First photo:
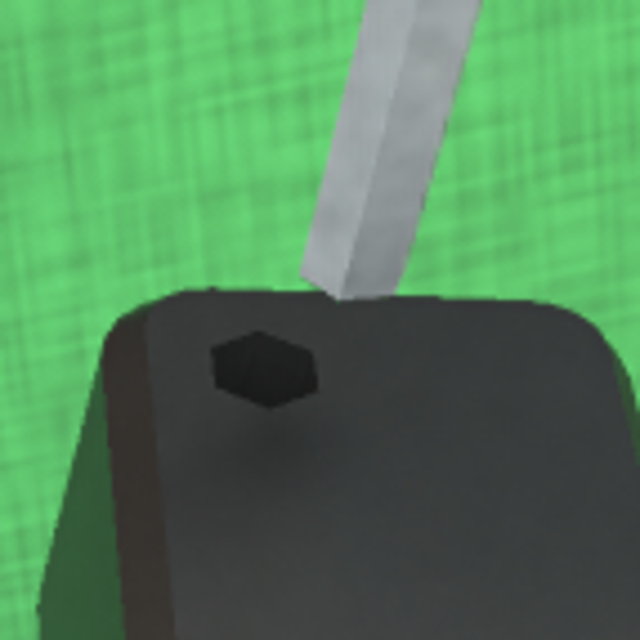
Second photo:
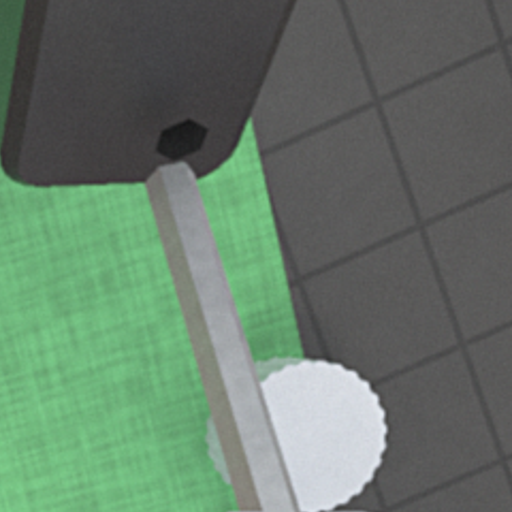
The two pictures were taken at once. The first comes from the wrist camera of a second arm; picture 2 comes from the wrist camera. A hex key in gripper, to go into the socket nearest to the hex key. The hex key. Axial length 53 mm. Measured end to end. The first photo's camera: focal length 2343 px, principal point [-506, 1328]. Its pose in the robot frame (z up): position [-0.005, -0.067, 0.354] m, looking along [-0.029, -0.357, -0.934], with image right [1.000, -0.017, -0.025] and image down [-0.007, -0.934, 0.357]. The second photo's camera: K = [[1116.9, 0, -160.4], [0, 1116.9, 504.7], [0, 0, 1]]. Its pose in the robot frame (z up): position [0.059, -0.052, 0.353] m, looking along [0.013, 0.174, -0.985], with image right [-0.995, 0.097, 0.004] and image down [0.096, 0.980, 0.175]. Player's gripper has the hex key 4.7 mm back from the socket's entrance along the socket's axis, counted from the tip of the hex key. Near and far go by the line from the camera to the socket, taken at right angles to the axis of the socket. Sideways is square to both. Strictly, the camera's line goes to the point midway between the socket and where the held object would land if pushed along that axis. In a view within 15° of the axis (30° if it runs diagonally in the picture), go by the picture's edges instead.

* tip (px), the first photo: [352, 276]
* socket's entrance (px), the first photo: [264, 369]
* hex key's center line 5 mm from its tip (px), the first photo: [383, 157]
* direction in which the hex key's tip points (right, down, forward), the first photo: [0.06, 0.56, 0.83]
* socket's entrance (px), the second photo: [181, 140]
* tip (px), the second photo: [168, 176]
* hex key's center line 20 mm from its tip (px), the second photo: [225, 363]
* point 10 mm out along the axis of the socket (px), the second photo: [204, 220]
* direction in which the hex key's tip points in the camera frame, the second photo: [-0.11, -0.90, 0.43]
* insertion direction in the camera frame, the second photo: [-0.05, -0.87, 0.50]
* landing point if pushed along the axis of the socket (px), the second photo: [158, 139]
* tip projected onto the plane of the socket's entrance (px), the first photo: [317, 374]

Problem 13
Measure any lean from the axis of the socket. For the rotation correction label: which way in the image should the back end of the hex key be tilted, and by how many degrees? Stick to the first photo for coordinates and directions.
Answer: Right, 4°

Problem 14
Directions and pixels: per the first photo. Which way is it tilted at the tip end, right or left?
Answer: right

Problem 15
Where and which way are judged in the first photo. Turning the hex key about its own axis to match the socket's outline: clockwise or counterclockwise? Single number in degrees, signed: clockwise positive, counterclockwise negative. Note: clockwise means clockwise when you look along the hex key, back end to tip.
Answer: -22

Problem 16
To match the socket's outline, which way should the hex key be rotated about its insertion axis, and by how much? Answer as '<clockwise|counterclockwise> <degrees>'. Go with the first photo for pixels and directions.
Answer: counterclockwise 22

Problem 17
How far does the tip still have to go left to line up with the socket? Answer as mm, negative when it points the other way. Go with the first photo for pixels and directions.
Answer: 2

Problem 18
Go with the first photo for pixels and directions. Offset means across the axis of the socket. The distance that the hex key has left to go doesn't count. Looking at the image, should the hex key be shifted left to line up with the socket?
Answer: Yes

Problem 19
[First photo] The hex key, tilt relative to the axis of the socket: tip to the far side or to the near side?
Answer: near side

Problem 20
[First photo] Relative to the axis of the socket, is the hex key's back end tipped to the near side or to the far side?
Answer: far side
